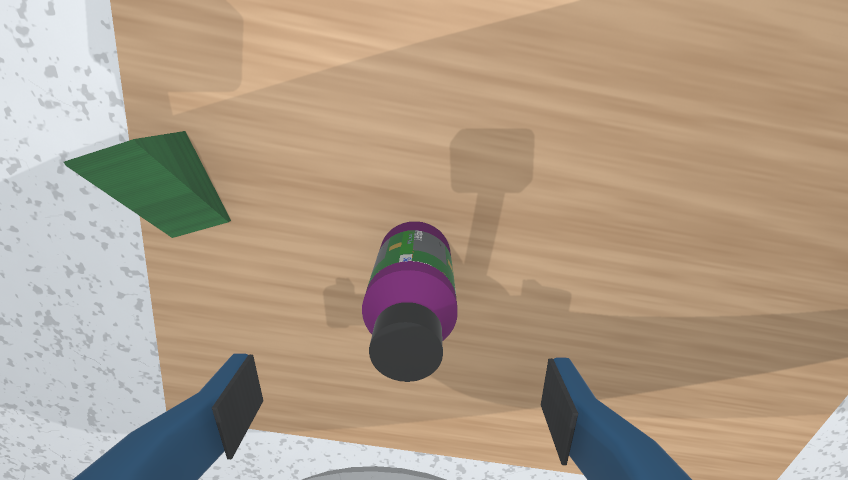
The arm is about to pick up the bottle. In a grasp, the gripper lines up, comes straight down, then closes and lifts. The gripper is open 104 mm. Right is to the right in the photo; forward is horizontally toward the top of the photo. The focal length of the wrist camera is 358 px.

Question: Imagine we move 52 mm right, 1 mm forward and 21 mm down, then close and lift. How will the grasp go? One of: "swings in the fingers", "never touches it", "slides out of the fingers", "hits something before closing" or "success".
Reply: hits something before closing

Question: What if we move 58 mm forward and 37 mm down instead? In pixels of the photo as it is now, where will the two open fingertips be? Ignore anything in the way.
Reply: (274, 196) and (535, 198)

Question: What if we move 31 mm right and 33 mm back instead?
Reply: (350, 443) and (612, 447)

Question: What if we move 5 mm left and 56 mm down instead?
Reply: (297, 297) and (501, 299)

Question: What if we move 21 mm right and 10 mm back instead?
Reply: (318, 399) and (596, 403)

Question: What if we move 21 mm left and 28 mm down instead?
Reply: (238, 330) and (475, 333)

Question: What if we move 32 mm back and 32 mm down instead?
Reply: (300, 380) and (515, 383)

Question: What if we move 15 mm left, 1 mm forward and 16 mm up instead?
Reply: (191, 412) and (512, 417)

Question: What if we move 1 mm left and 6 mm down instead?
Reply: (264, 366) and (537, 370)
